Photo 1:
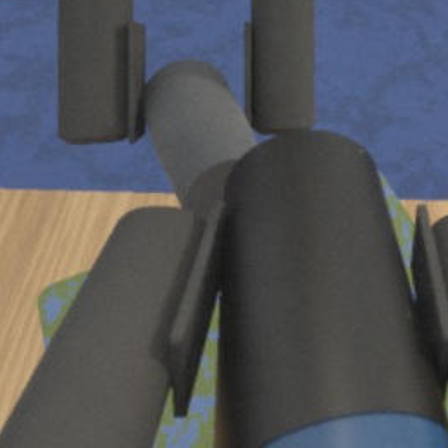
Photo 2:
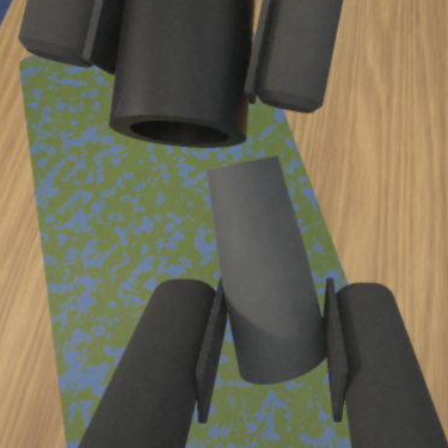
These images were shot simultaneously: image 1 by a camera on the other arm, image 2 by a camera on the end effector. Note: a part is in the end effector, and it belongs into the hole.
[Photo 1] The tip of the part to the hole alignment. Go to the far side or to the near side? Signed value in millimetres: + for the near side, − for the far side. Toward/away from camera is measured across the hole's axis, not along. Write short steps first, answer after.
Photo 1: tip at [230, 198], hole at [303, 190]
Photo 2: tip at [242, 163], hole at [181, 134]
Let g be the gap along the axis, d the offset away from photo 1's camera, and s the offset to the right in photo 1
s ≈ -11.5 mm
In photo 1 it looks 0.8 mm out along the axis: 0.7 g - 0.71 d - 0.06 s = 0.8
In photo 2 it looks 4.5 mm out along the axis: 0.97 g + 0.22 d + 0.05 s = 4.5
Solving: g = 4.3 mm, d = 4.1 mm
Answer: 4.1
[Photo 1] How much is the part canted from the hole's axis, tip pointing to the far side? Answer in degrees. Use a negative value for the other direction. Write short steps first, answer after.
Tip at [230, 198]
30 mm back along its center line: [194, 117]
If it were straight, that would be at [233, 93]
The difference has a component of 17.9 px to the far side
At about 3.97 px/mm, that's 17.9 / 3.97 = 4.5 mm
Its back end leans asin(4.5 / 30) = 9° that way, so its tip points to the near side
Answer: -9
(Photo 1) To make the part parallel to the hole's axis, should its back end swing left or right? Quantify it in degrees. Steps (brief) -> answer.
Tip at [230, 198]
30 mm back along its center line: [194, 117]
If it were straight, that would be at [233, 93]
The difference has a component of 39.7 px left
At about 5.08 px/mm, that's 39.7 / 5.08 = 7.8 mm
Its back end leans asin(7.8 / 30) = 15° that way, so its tip points right
Answer: Right, 15°
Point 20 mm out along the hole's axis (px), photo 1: [294, 114]
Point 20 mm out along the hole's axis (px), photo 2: [171, 242]
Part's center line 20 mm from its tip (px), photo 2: [264, 261]
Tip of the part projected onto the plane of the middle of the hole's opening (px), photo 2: [244, 142]
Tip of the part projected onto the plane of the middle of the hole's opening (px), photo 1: [229, 218]
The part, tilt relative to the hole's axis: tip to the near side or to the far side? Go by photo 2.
Near side
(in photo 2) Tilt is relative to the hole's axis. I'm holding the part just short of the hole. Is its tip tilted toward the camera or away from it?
Toward the camera.
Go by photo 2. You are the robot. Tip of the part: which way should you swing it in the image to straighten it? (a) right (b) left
a
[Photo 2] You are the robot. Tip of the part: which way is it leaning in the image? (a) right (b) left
b
